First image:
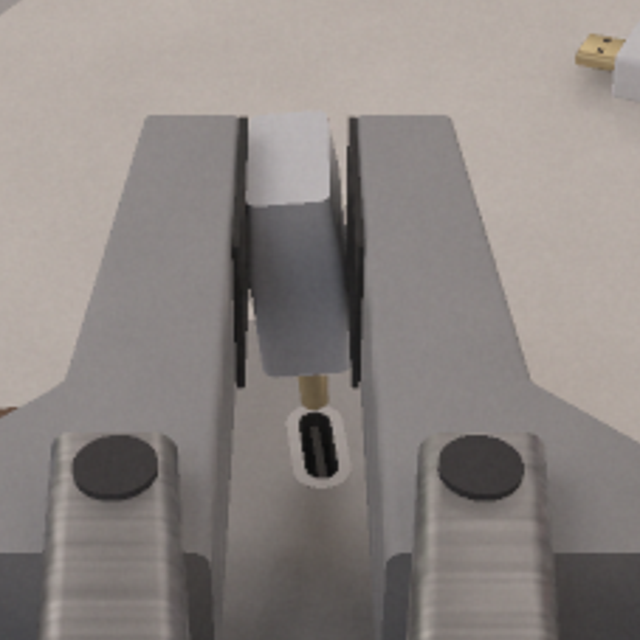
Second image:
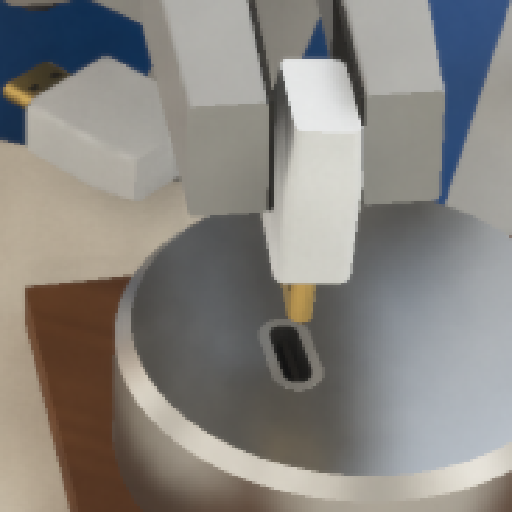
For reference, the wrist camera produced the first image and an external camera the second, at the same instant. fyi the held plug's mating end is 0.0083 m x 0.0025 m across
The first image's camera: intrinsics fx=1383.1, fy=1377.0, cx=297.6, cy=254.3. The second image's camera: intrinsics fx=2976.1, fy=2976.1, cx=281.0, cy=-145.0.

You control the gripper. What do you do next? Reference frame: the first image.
Tilt the held plug's top 3° to the right, pivoting on its lower end. Roll it 6° anticlockwise, as seen from its top. Move the held plug 1 mm toward the viewer. Then slide it straight in.
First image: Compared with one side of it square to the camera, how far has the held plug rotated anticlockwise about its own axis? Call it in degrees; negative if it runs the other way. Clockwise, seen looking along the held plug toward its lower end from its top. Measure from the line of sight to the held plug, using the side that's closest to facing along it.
-4
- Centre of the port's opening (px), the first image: (318, 444)
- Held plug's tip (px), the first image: (314, 379)
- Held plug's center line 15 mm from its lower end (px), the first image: (299, 247)
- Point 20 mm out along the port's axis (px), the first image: (311, 272)
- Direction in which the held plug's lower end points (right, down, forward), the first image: [0.09, 0.78, 0.62]
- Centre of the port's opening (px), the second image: (290, 353)
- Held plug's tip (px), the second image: (295, 298)
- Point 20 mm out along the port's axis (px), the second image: (300, 194)
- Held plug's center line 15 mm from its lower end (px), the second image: (310, 174)
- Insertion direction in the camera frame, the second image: [-0.04, 0.86, 0.51]
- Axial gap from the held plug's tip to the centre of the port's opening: 8 mm
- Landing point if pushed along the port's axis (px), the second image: (292, 357)
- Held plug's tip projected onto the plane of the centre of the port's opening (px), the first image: (317, 440)
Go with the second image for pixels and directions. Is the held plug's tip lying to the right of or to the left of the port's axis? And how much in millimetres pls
0 mm
